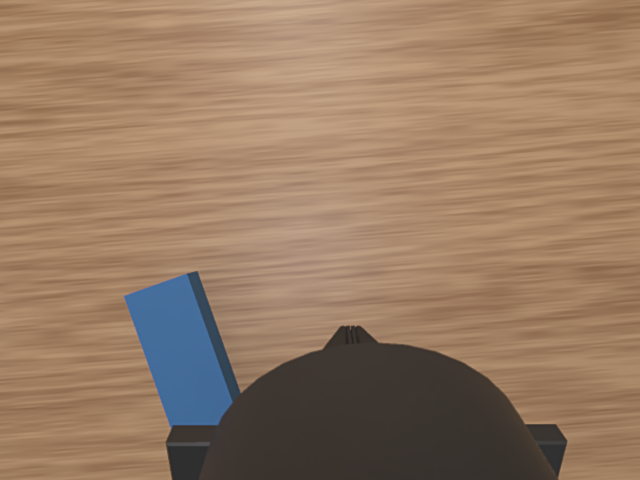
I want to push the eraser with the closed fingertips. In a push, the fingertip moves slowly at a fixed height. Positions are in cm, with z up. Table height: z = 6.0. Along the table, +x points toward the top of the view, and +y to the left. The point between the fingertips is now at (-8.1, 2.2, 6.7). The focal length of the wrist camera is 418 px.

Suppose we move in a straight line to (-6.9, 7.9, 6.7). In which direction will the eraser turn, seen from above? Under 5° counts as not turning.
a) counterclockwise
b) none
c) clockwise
a

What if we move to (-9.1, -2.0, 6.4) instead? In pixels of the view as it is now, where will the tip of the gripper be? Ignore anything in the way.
(468, 362)

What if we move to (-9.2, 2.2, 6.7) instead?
(351, 368)

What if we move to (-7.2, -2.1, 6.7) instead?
(477, 310)

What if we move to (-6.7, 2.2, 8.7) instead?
(355, 303)
